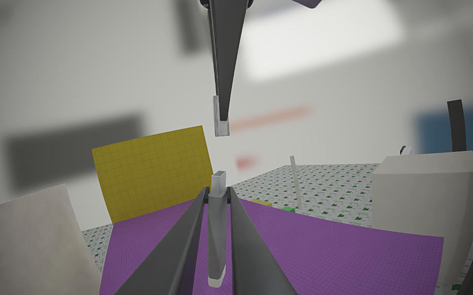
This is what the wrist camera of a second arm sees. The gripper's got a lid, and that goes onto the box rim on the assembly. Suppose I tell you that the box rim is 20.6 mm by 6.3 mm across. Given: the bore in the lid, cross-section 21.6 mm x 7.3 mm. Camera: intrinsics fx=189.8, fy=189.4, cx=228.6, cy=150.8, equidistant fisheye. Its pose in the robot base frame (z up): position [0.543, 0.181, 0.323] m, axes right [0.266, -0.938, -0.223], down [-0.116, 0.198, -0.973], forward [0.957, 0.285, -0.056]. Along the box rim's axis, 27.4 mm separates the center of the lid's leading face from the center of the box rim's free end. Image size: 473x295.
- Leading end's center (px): [221, 136]
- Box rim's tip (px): [219, 173]
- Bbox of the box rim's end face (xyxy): [211, 170, 226, 176]
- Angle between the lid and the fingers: 5.7°
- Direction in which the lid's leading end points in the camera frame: [0.07, 0.99, 0.09]
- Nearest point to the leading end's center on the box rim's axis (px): [220, 136]
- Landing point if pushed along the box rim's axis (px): [220, 172]

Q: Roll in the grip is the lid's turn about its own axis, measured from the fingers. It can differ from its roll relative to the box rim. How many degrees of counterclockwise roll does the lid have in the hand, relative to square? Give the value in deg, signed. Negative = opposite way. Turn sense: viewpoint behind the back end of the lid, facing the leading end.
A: 0.1

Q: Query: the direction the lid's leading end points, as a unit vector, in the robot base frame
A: [-0.01, 0.16, -0.99]

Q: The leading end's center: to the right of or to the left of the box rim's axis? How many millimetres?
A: 1 mm right

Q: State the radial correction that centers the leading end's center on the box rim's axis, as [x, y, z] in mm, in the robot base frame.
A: [-4.2, -0.3, 0.0]

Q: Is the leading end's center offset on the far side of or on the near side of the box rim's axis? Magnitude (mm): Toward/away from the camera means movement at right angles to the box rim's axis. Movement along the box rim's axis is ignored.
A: Unclear from this view: somewhere between 0 mm and 15 mm to the far side. I'd look again from closer, or from another side.

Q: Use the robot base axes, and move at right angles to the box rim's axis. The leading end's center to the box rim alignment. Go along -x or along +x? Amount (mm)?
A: 4 mm -x

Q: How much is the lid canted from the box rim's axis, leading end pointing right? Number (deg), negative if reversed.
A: 6.1

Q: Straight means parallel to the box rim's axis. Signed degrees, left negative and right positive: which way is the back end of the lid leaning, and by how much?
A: -6.1°

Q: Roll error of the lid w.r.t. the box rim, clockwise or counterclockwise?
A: Counterclockwise
